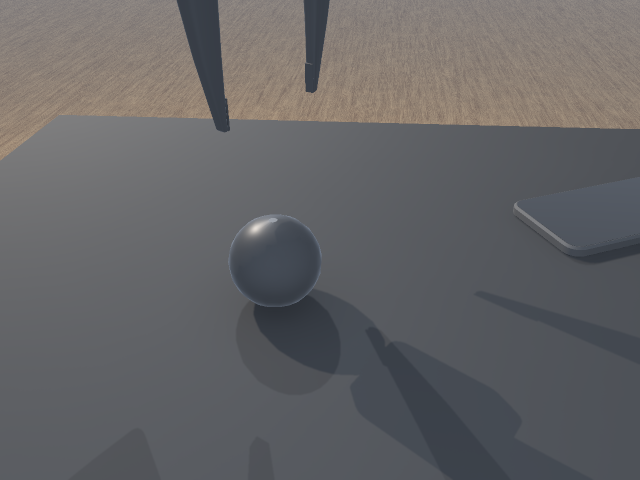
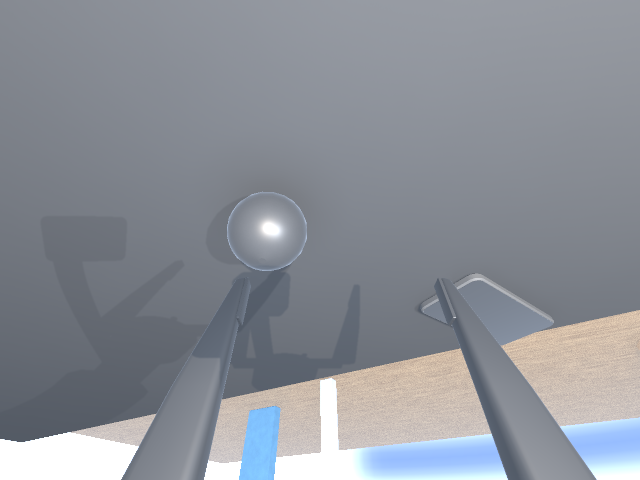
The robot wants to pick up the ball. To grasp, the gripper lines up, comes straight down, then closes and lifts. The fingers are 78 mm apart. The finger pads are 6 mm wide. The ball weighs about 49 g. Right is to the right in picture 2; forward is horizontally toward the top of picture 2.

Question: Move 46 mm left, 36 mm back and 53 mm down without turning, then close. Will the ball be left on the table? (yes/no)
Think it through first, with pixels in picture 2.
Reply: Open fingertips: [203, 250] and [324, 250]
Their height above the table: 45 mm
Way in: clear.
The fingers overlap it by 9 mm from their tips.
They meet a corner or a slope.
That's too steep for friction to hold.
Answer: yes

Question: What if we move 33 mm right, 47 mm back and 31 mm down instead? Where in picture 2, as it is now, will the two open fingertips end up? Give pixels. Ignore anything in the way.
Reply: [325, 288] and [451, 289]

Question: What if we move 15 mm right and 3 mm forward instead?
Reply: [286, 277] and [475, 278]

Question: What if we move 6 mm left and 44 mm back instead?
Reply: [253, 332] and [401, 332]
